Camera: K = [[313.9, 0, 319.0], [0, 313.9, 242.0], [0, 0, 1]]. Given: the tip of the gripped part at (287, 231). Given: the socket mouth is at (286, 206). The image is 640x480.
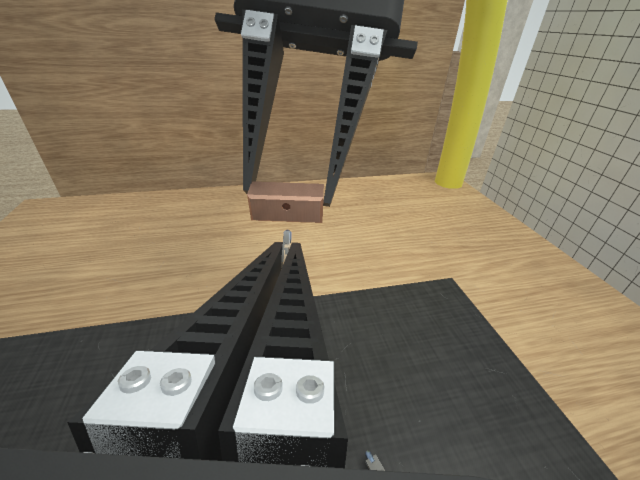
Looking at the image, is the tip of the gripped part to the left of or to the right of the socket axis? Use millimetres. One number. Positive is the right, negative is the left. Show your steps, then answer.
Tip at (287, 231), socket at (286, 206)
Gap along the axis ≈ 24.7 mm
Pushed straight in, it lands at (292, 204)
Its miss has a component of 5.3 px to the right
Scale that way ≈ 1.73 px/mm
Offset = 5.3 / 1.73 = 3.1 mm
Final answer: 3.1

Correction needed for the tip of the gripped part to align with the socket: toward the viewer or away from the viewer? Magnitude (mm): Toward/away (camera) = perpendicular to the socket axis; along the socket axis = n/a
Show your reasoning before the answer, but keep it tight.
Tip at (287, 231), socket at (286, 206)
Gap along the axis ≈ 24.7 mm
Pushed straight in, it lands at (292, 204)
Its miss has a component of 3.4 px toward the viewer
Scale that way ≈ 1.4 px/mm
Offset = 3.4 / 1.4 = 2.4 mm
Final answer: 2.4 mm away

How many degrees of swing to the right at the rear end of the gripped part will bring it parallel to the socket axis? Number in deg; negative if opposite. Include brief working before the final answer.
Tip at (287, 231)
10 mm back along its center line: (286, 244)
If it were straight, that would be at (285, 244)
The difference has a component of 1.1 px to the right
At about 2.02 px/mm, that's 1.1 / 2.02 = 0.5 mm
Its rear end leans asin(0.5 / 10) = 3° that way, so its tip points to the left
Final answer: -3
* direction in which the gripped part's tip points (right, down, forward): [-0.03, -0.67, 0.74]
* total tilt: 3 degrees
